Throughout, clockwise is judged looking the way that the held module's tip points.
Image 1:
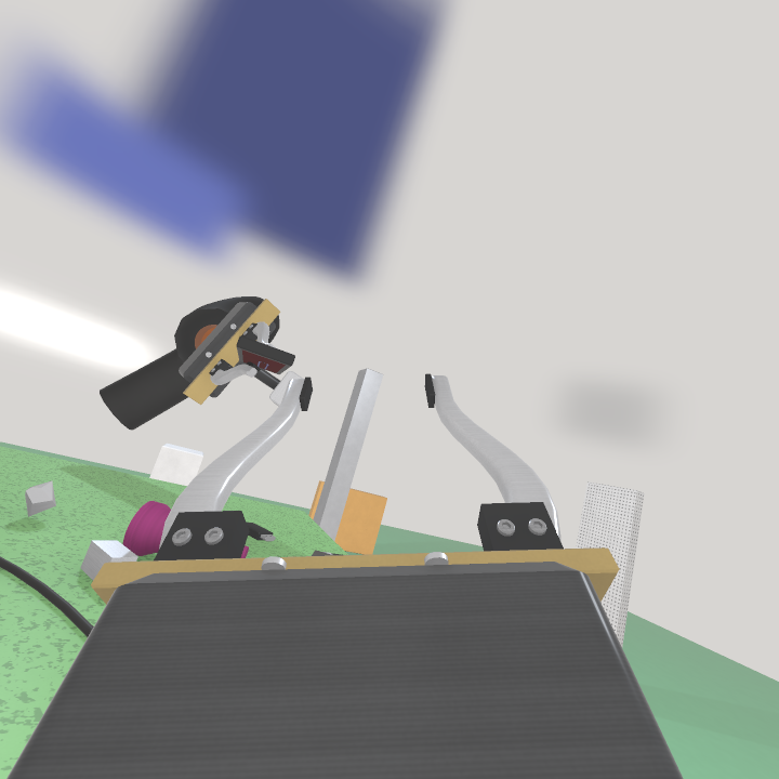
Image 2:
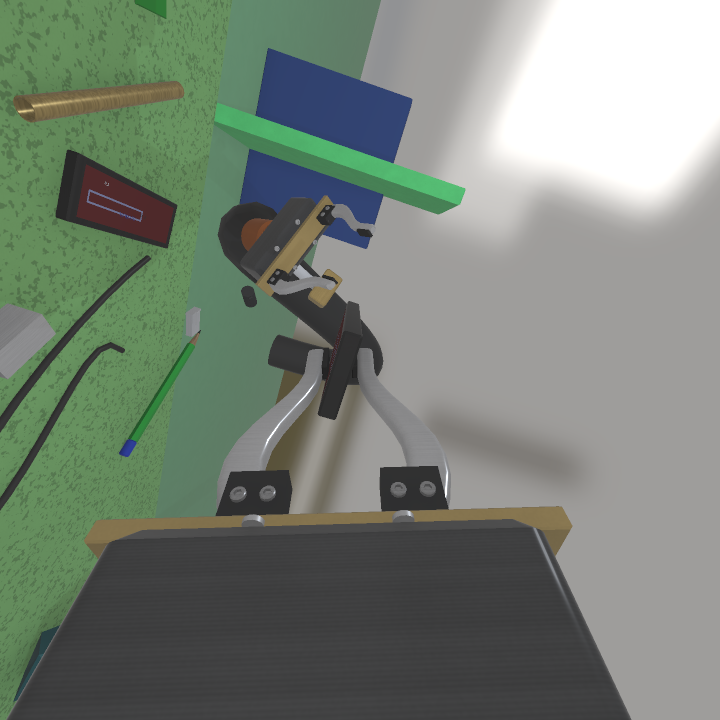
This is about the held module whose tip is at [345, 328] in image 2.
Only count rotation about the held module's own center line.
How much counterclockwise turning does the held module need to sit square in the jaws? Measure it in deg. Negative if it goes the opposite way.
+19
